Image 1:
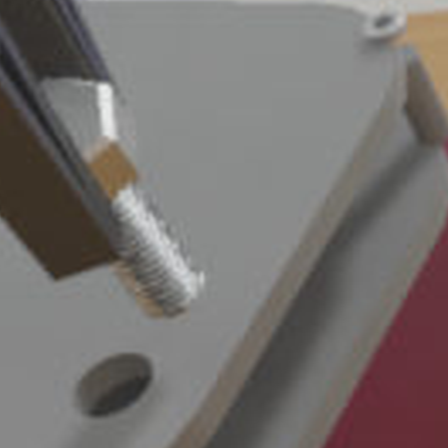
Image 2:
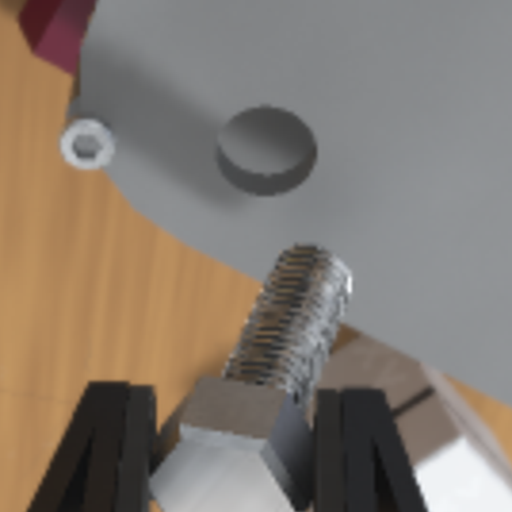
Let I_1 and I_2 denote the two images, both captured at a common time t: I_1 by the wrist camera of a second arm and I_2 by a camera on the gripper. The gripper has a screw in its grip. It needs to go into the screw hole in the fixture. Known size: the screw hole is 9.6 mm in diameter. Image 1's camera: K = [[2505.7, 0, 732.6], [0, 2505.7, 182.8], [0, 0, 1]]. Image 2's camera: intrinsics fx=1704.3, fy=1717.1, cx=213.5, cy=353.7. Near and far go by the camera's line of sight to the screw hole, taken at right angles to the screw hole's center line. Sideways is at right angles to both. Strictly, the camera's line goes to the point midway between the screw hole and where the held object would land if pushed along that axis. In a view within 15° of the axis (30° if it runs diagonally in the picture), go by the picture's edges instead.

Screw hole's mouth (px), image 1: (112, 384)
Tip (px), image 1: (171, 290)
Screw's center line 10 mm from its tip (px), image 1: (135, 242)
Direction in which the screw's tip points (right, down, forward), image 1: [0.20, 0.55, 0.81]
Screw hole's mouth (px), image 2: (265, 152)
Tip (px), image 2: (312, 277)
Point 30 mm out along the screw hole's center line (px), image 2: (260, 341)
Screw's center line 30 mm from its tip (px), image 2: (226, 483)
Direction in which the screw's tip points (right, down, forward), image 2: [0.28, -0.59, 0.76]
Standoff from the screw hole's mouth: 6.3 mm
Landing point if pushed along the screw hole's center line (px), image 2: (312, 240)
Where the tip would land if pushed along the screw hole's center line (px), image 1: (194, 329)
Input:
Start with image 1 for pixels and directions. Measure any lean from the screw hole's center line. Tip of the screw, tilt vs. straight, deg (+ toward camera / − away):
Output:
-13°
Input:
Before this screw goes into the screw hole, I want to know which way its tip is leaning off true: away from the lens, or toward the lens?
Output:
Away from the lens
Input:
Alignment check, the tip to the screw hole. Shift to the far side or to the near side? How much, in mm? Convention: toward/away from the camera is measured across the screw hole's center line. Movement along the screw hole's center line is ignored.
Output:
Near side, 0.9 mm
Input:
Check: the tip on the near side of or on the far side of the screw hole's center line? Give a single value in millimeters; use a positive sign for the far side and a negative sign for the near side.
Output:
0.9
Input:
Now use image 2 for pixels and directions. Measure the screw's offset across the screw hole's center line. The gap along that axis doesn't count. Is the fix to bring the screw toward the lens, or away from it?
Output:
Toward the lens, 9.7 mm.
